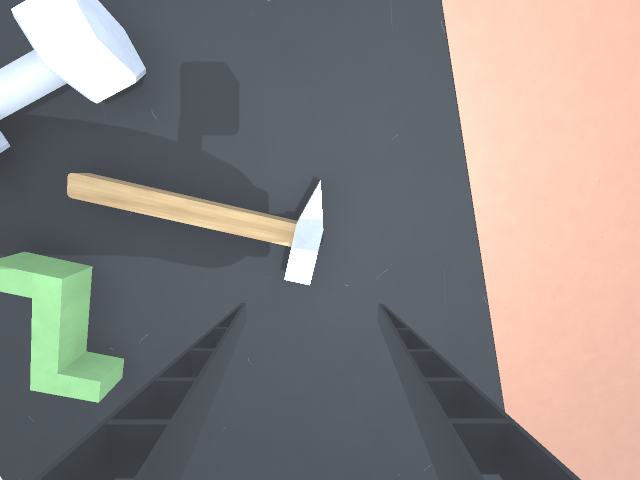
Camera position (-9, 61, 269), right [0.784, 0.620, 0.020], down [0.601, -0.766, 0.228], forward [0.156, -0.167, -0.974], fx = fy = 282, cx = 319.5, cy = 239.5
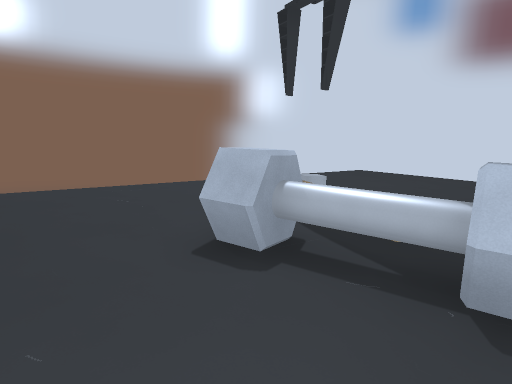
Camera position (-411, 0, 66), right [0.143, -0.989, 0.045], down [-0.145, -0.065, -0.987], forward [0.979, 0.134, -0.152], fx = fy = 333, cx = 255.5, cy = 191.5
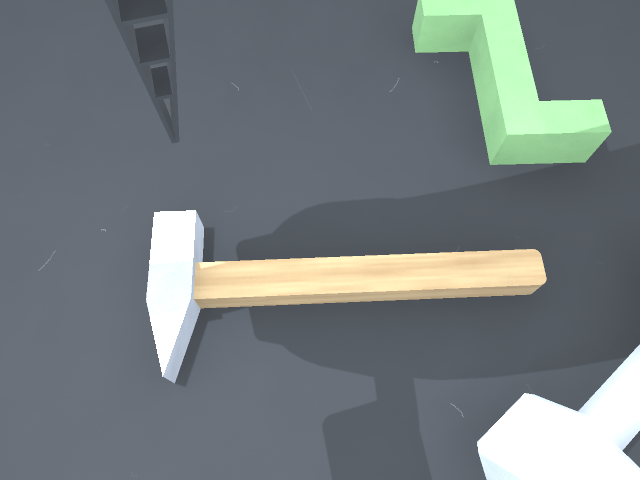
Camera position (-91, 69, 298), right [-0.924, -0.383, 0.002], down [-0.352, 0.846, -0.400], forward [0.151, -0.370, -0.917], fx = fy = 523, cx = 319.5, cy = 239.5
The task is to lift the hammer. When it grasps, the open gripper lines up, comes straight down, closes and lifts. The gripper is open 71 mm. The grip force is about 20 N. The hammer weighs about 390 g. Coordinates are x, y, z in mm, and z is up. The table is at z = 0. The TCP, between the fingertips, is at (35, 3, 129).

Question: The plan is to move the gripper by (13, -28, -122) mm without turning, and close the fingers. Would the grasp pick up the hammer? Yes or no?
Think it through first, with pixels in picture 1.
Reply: Open fingertips: (270, 280) and (342, 281)
Their height above the table: 7 mm
Way in: clear.
The fingers overlap it by 17 mm from their tips.
They meet a corner or a slope.
That's too steep for friction to hold.
Answer: No
